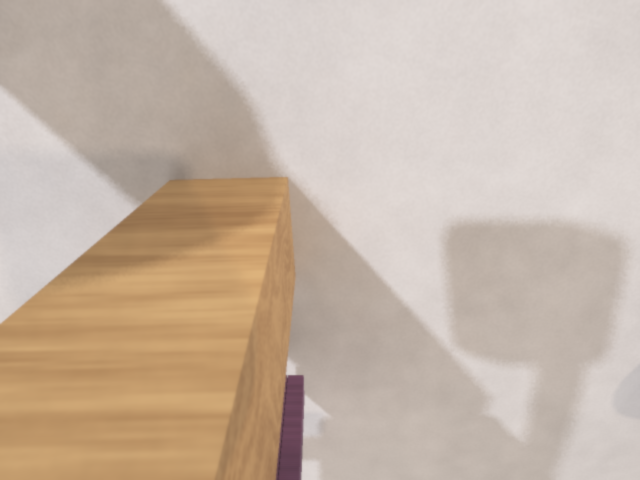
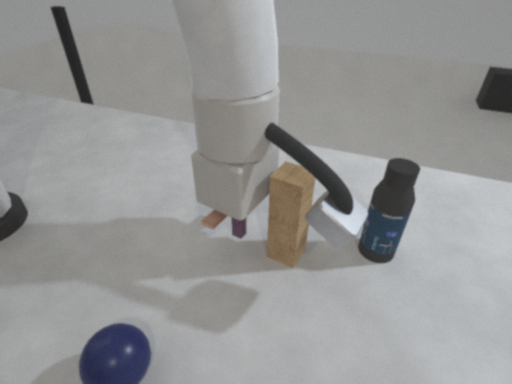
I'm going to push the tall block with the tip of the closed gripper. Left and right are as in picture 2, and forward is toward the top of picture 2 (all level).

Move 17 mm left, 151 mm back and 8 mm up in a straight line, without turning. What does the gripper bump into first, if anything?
The tall block
